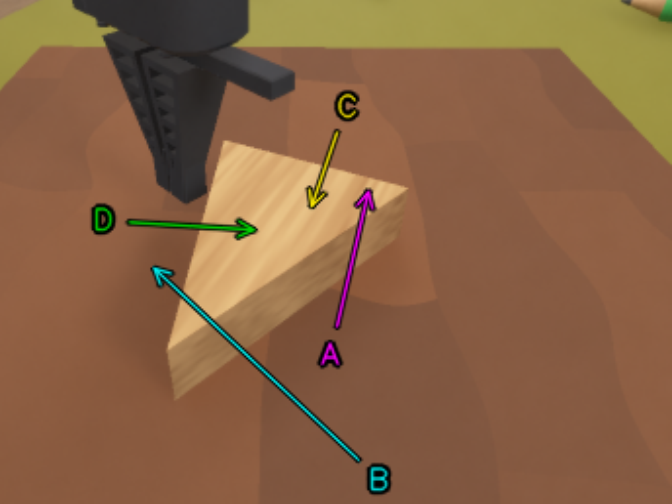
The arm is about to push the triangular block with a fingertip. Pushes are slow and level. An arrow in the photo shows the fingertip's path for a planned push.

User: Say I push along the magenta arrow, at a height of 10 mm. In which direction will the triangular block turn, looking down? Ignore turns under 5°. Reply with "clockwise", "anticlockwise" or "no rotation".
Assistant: anticlockwise
